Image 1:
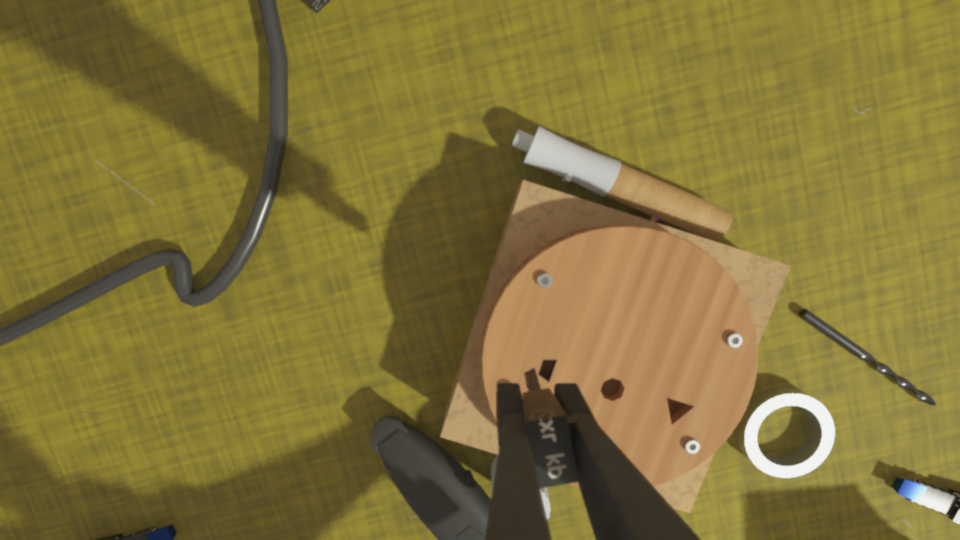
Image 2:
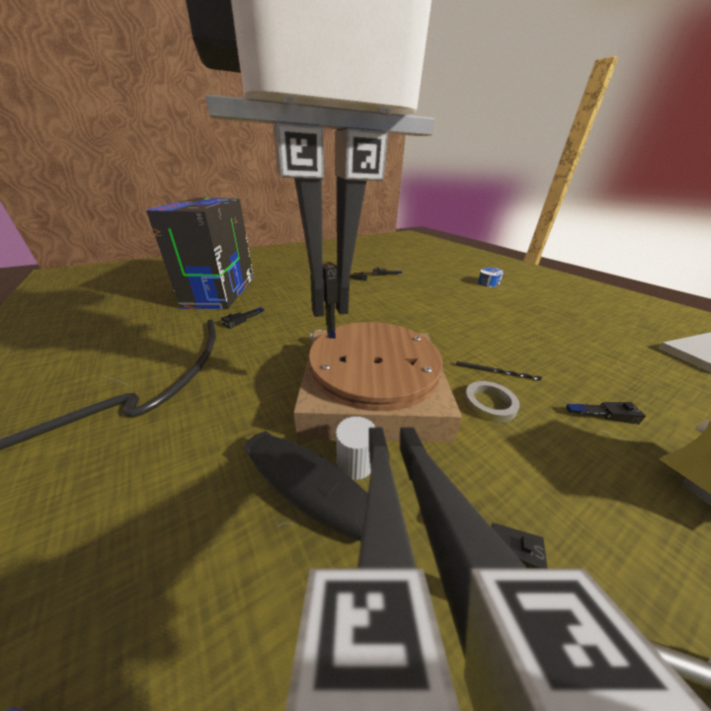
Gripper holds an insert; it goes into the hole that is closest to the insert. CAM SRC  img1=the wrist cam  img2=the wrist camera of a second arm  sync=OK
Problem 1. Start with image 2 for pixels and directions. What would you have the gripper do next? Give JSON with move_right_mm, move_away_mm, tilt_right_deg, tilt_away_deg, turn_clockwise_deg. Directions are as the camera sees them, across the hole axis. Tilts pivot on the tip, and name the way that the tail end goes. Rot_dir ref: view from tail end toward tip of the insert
{"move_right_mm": 7.1, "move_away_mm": -1.0, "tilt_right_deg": 1, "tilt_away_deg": -3, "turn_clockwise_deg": 28}
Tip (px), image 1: (530, 379)
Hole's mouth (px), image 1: (546, 369)
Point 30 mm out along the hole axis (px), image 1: (562, 410)
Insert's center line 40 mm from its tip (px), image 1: (549, 445)
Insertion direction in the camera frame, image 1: [0.01, -0.12, 0.99]
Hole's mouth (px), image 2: (342, 358)
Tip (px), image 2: (331, 336)
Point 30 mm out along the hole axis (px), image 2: (342, 316)
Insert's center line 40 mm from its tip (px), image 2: (328, 270)
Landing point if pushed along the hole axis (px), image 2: (331, 358)
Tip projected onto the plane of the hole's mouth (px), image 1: (525, 360)
